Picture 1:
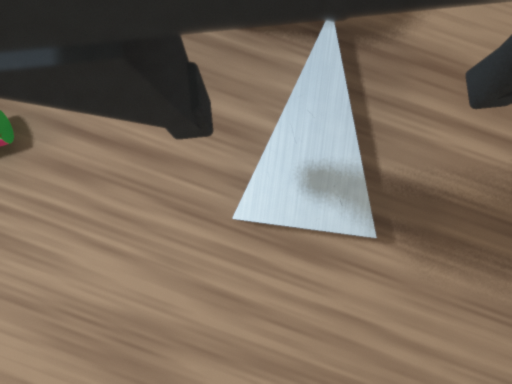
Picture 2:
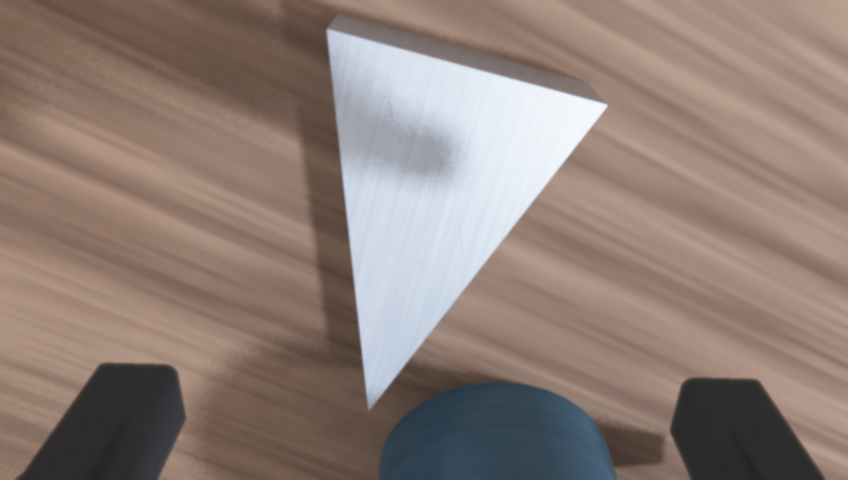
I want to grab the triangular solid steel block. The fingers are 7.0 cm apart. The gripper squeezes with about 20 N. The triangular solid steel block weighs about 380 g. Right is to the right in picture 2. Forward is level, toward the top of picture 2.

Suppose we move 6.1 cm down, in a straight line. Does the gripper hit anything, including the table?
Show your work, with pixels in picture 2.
Path of the gripper's tip: (429, 399) to (429, 216)
Height above the table: 7.8 cm to 1.7 cm
Nothing is in the way.
Answer: No
